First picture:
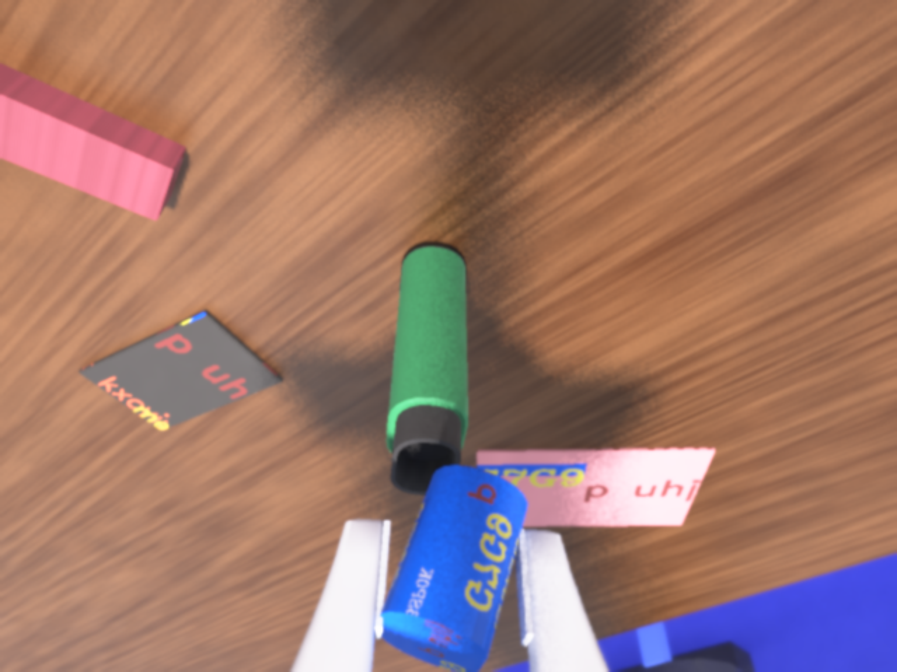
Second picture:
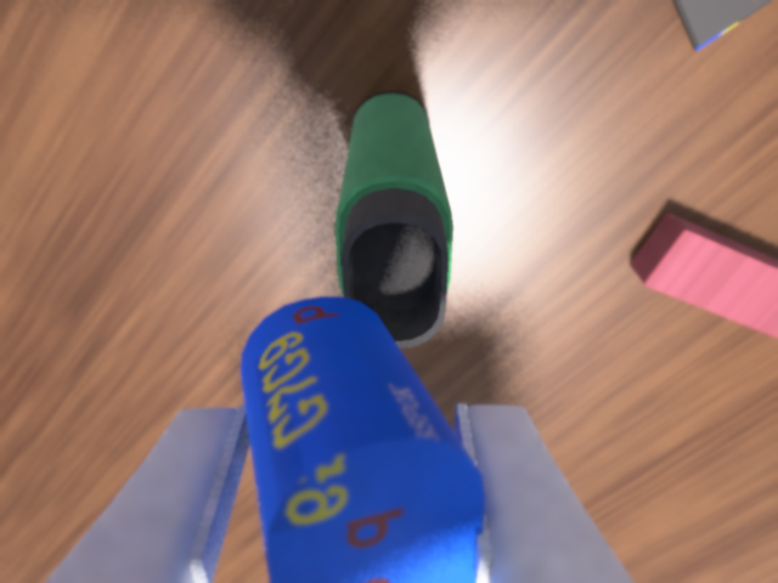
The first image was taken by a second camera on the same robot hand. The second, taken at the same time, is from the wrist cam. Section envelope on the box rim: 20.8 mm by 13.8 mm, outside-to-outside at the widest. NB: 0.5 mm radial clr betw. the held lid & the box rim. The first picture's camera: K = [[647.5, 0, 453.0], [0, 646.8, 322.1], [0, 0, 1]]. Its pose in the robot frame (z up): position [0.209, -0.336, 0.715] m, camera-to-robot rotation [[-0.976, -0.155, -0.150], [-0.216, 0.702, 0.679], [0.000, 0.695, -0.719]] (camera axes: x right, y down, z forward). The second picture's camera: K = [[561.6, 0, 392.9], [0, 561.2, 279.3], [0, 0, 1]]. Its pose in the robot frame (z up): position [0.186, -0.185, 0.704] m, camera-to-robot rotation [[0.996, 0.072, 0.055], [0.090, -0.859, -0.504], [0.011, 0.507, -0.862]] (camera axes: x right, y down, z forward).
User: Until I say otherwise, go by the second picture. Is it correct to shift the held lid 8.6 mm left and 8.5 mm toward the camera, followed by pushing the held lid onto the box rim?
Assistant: Not yet. That move goes the wrong way. Swing the held lid's tail end 17° left and 8° away from the camera, pivoting on its leading end. Move the held lid 8.6 mm right and 8.5 mm toward the camera. Then guide it straight on.
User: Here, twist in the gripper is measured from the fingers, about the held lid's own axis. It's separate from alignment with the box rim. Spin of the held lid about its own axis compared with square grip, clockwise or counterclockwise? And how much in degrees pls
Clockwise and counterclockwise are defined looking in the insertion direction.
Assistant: counterclockwise, 1°
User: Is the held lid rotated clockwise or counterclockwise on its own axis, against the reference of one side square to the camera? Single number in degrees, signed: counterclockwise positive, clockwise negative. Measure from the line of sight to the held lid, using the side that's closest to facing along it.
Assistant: -12
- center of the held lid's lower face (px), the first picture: [477, 500]
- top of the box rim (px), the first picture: [425, 468]
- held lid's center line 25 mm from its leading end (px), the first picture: [432, 637]
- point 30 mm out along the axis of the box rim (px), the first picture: [419, 617]
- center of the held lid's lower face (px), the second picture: [320, 388]
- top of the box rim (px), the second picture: [395, 285]
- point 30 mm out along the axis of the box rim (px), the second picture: [400, 465]
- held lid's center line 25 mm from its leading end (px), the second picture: [378, 552]
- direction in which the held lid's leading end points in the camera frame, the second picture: [-0.31, -0.38, 0.87]
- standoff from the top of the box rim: 11.2 mm
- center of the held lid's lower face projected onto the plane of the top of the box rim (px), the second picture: [328, 333]
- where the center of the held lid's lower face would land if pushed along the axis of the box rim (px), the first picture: [475, 450]
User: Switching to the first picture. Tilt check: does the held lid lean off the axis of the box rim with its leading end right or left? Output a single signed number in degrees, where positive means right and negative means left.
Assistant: 18
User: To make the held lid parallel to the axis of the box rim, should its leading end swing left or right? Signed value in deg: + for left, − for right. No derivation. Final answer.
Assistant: 18
